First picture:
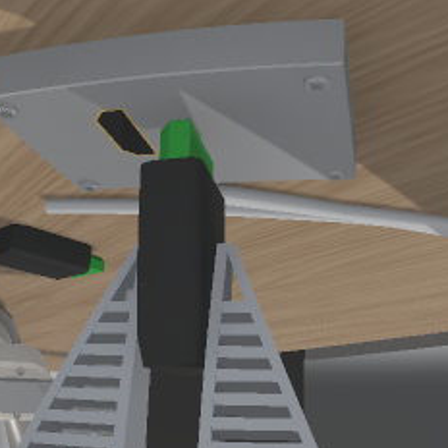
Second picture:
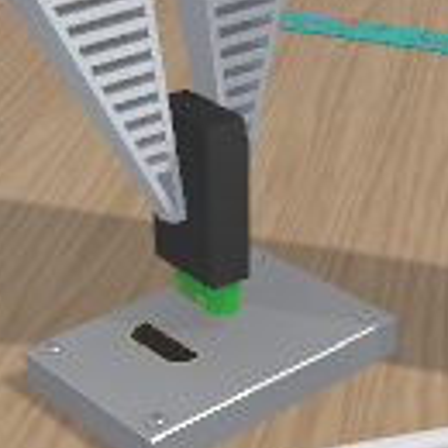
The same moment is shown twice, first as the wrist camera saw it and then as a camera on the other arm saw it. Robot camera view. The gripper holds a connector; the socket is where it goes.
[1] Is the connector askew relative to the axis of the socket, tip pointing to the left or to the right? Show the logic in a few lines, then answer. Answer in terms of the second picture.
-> Tip at (202, 298)
30 mm back along its center line: (199, 188)
If it were straight, that would be at (192, 190)
The difference has a component of 7.4 px to the right
At about 3.99 px/mm, that's 7.4 / 3.99 = 1.9 mm
Its back end leans asin(1.9 / 30) = 4° that way, so its tip points to the left
Final answer: left
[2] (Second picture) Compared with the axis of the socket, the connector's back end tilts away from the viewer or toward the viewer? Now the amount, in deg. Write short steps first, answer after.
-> Tip at (202, 298)
30 mm back along its center line: (199, 188)
If it were straight, that would be at (192, 190)
The difference has a component of 0.9 px away from the viewer
At about 1.7 px/mm, that's 0.9 / 1.7 = 0.5 mm
Its back end leans asin(0.5 / 30) = 1° that way, so its tip points toward the viewer
Final answer: 1° away
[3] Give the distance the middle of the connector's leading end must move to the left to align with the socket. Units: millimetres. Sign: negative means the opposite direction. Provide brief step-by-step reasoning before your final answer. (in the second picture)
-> Tip at (202, 298), socket at (161, 344)
Gap along the axis ≈ 5.3 mm
Pushed straight in, it lands at (204, 315)
Its miss has a component of 45.8 px to the right
Scale that way ≈ 3.76 px/mm
Offset = 45.8 / 3.76 = 12.2 mm
Final answer: 12.2
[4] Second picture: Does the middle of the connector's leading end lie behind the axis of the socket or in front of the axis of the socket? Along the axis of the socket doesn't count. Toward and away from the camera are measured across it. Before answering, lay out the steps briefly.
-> The second picture: tip at (202, 298), socket at (161, 344)
The first picture: tip at (186, 143), socket at (124, 134)
Let g be the gap along the axis, d the offset away from the second picture's camera, and s the offset to the right in the second picture
s ≈ 12.2 mm
In the second picture it looks 10.8 mm out along the axis: 0.86 g + 0.51 d - 0.01 s = 10.8
In the first picture it looks 0.3 mm out along the axis: 0.9 g - 0.42 d + 0.07 s = 0.3
Solving: g = 5.2 mm, d = 12.6 mm
Final answer: behind
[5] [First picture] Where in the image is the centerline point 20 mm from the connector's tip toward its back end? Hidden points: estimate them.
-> (185, 228)
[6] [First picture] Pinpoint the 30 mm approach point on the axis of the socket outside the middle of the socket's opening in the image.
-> (110, 256)
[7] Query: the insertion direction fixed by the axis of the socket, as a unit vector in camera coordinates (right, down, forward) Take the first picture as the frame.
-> [0.00, -0.98, 0.22]
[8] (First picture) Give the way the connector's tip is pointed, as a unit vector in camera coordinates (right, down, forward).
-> [-0.06, -0.98, 0.20]
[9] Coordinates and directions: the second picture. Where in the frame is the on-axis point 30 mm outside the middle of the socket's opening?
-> (147, 237)
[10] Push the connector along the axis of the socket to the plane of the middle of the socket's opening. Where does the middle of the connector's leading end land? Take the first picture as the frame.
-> (188, 122)
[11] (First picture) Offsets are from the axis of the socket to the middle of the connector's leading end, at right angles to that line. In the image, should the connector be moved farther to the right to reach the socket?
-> No
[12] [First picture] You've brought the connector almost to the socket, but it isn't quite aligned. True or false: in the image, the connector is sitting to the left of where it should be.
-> False
